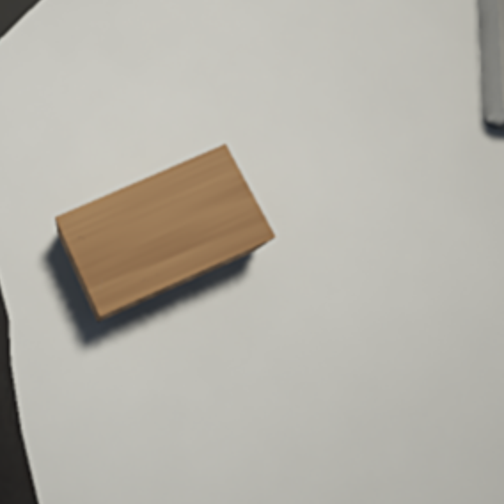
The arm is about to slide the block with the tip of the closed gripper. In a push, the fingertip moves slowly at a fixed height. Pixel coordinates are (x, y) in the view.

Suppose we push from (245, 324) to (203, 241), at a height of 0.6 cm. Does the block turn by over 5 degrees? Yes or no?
Yes
